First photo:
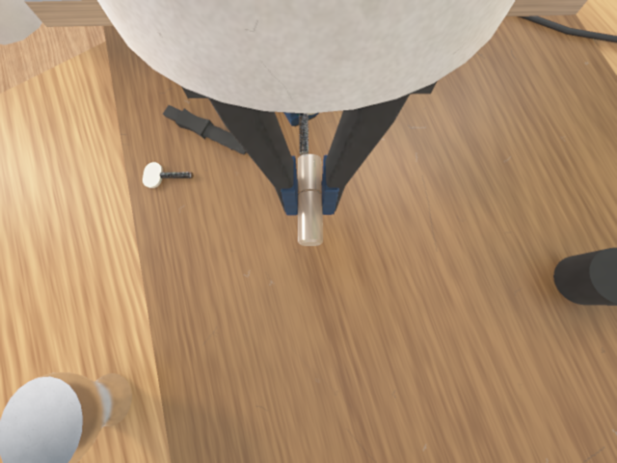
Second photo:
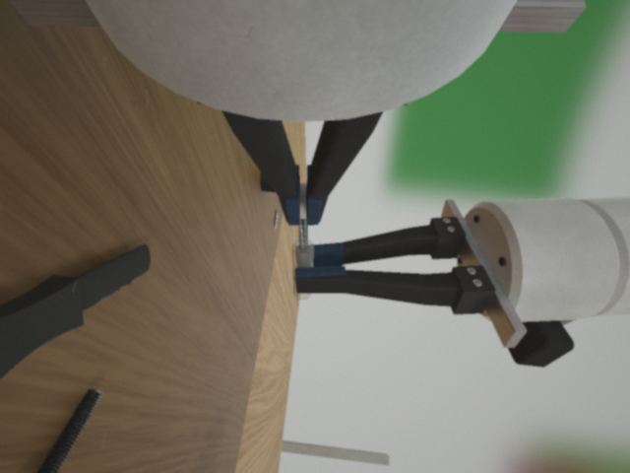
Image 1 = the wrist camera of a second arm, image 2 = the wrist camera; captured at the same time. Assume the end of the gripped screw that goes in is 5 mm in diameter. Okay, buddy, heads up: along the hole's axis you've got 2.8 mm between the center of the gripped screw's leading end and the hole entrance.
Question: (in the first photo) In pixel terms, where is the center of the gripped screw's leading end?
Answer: (304,154)
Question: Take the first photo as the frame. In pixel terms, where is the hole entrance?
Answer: (309,159)
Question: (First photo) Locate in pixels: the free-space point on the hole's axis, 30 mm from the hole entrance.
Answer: (308,108)
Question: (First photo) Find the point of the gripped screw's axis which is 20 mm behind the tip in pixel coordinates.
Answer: (303,120)
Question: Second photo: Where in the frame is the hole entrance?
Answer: (303,245)
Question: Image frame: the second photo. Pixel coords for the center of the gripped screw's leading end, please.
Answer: (303,245)
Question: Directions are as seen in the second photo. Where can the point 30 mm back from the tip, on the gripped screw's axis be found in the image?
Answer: (303,202)
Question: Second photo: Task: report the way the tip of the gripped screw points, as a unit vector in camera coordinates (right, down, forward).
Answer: [-0.02, 0.73, 0.68]
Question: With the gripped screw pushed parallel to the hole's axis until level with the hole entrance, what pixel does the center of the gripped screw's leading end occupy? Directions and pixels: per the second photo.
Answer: (303,249)
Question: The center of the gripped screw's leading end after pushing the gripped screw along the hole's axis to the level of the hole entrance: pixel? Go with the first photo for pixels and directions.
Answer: (304,159)
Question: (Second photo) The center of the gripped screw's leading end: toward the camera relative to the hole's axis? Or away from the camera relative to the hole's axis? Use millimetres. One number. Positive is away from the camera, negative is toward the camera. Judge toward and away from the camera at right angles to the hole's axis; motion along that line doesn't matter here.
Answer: -2.8
